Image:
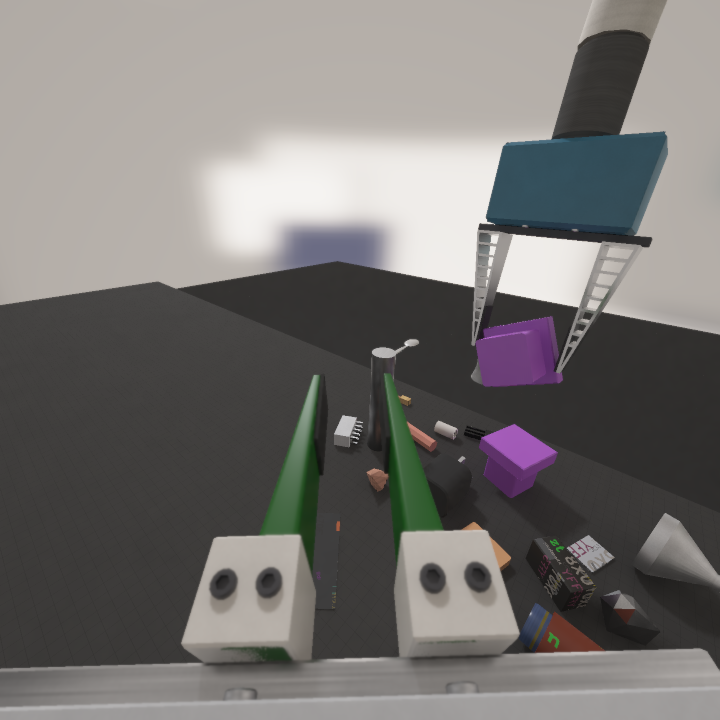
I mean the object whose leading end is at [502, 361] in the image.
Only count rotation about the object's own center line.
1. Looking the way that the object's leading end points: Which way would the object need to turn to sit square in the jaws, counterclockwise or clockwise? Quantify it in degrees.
Counterclockwise, 26°
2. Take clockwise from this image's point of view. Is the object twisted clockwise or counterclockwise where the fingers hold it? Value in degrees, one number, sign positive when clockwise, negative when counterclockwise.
-26
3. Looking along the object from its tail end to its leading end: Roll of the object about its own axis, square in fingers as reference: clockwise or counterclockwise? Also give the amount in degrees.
Clockwise, 26°
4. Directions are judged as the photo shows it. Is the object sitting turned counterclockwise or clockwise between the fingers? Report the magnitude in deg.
Counterclockwise, 26°
